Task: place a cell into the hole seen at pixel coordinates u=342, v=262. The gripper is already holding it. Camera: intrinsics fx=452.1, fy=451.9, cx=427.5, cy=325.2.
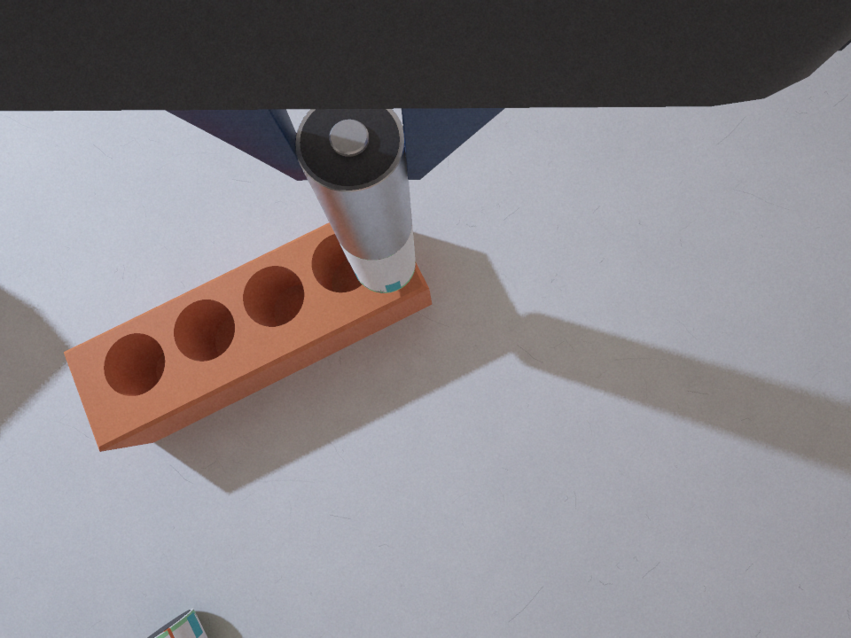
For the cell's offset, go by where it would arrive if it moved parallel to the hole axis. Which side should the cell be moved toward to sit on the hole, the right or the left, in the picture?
left
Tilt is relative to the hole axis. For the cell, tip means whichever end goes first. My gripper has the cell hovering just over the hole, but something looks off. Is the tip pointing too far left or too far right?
Too far left.
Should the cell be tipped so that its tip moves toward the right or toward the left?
Its tip should move toward the right.
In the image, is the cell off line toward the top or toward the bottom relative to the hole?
Toward the bottom
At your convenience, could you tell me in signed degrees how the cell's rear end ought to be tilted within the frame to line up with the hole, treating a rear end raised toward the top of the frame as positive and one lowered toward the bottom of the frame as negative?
-3°
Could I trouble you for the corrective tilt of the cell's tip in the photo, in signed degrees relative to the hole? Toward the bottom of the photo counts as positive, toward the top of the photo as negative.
-3°
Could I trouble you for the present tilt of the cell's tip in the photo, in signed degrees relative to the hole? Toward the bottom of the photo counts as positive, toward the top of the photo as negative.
+3°
